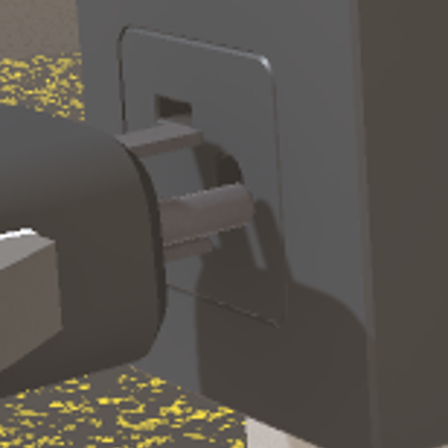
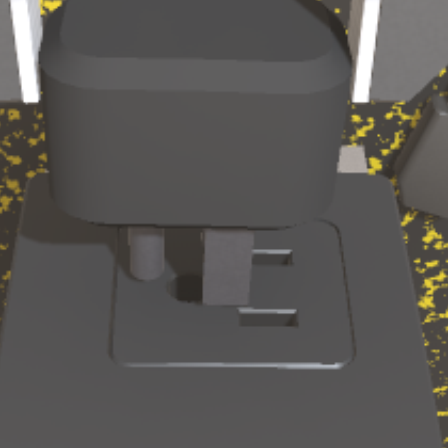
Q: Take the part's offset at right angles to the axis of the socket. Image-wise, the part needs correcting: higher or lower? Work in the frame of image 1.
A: Higher
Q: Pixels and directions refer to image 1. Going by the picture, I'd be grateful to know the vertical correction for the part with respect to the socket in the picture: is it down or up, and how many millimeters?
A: Up, 2.9 mm
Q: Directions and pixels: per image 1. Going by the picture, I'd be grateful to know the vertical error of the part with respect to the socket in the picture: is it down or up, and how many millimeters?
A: Down, 2.9 mm
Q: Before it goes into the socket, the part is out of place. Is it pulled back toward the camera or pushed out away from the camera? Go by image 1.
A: Pulled back
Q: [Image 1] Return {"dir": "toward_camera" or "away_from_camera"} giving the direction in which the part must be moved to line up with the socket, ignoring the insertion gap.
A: {"dir": "away_from_camera"}
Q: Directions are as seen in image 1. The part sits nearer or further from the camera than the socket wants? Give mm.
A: Nearer, 5.5 mm.
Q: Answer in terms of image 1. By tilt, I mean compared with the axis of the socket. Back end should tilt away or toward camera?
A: toward
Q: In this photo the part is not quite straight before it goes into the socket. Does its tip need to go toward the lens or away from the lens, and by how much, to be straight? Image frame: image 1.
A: Away from the lens, 2°
